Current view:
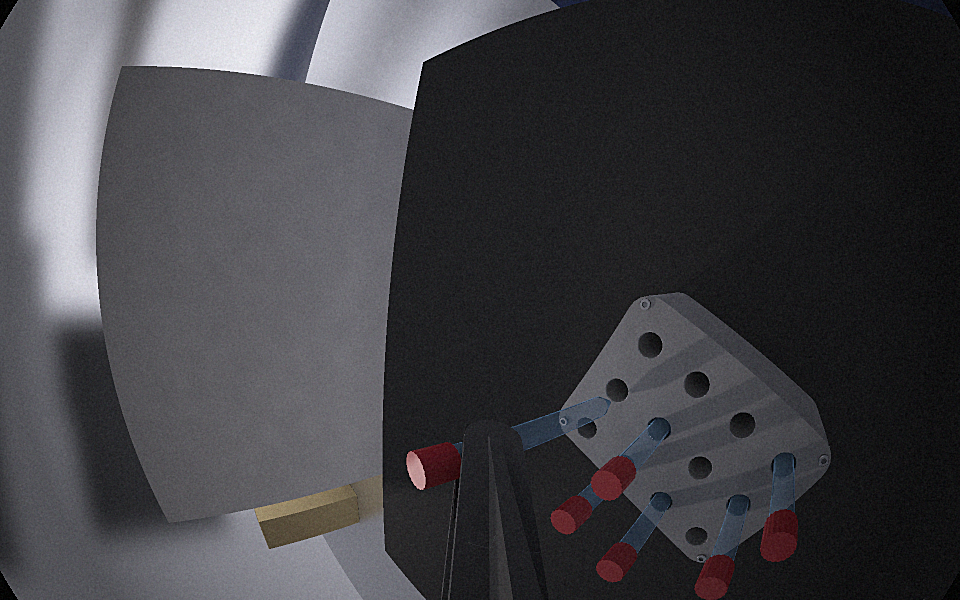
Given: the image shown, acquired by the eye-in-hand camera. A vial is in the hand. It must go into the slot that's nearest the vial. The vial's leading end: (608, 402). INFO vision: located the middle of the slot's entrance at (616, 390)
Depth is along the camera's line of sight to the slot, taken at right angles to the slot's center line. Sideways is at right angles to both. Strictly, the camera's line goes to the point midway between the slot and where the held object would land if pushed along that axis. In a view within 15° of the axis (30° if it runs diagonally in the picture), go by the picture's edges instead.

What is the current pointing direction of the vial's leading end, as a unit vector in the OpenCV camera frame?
[0.80, -0.01, 0.61]
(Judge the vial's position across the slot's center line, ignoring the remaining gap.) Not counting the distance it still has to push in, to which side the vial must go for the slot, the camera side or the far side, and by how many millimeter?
To the camera side, 3.5 mm.
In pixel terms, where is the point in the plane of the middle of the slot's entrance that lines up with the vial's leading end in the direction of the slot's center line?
(613, 398)
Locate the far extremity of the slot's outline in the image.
(608, 396)
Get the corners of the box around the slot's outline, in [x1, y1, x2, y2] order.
[606, 378, 627, 402]
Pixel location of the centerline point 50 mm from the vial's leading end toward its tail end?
(528, 434)
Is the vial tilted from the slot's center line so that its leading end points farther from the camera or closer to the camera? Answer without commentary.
Closer
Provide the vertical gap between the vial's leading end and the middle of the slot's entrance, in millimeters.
5.4 mm
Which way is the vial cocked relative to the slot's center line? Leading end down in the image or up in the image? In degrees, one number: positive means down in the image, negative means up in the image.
5
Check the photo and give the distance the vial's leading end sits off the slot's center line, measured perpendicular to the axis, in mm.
4.3 mm
